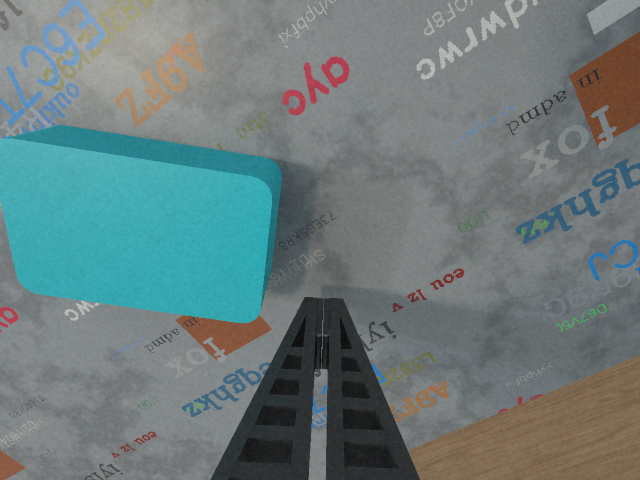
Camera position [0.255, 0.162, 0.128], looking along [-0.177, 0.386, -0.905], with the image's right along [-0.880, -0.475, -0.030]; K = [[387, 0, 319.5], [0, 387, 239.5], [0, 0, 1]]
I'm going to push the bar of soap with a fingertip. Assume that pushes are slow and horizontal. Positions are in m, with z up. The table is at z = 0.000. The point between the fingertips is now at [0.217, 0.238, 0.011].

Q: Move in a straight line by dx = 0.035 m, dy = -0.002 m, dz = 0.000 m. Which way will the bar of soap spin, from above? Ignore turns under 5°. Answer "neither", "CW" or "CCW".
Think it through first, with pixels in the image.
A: The push goes from [323, 314] to [238, 268].
In the image, it goes mostly left.
The center of mass is at [153, 225].
The push's line passes through the center of mass.
Pushing left, through the center of mass, slides it with almost no turn.
Answer: neither

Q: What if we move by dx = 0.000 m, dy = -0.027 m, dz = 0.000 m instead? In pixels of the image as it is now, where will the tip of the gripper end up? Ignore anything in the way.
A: [361, 256]

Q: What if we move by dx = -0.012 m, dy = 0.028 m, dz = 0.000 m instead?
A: [315, 375]
